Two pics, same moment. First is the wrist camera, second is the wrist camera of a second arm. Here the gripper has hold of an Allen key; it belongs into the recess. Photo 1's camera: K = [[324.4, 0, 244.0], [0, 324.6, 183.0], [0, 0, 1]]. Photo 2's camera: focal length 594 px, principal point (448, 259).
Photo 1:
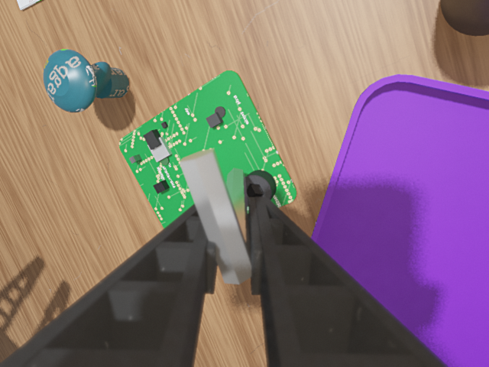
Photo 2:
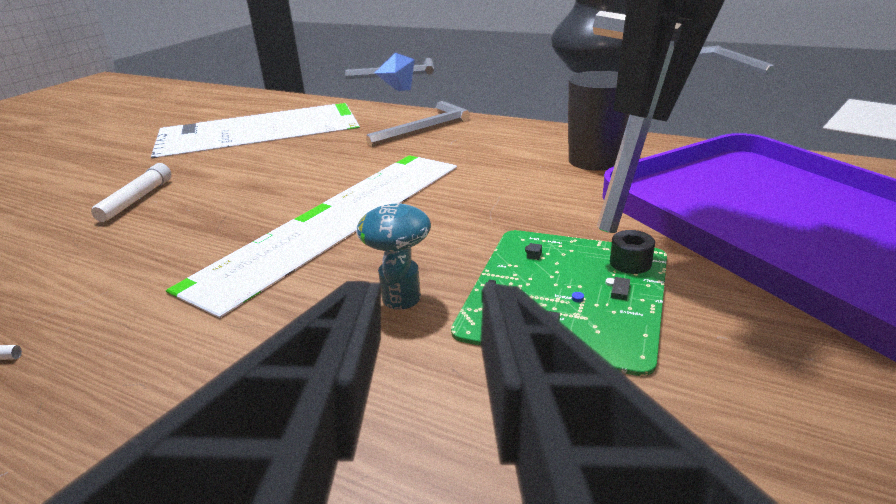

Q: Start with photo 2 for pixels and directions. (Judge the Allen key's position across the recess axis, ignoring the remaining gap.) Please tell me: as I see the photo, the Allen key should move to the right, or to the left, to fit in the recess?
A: To the right

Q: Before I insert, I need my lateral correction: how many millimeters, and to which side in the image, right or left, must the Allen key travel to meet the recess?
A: 10.5 mm, right

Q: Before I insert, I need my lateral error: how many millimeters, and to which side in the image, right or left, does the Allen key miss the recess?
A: 10.5 mm, left

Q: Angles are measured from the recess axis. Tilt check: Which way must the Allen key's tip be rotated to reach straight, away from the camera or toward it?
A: The tip must be rotated 16° away from the camera.

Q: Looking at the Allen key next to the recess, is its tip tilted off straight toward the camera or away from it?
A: Its tip is tilted off toward the camera.

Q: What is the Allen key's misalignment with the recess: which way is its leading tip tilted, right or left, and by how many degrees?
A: Left, 10 degrees

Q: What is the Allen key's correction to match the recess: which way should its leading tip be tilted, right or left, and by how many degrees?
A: Right, 10 degrees

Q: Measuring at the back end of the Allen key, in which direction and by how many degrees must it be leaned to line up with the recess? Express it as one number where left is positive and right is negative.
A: +10°
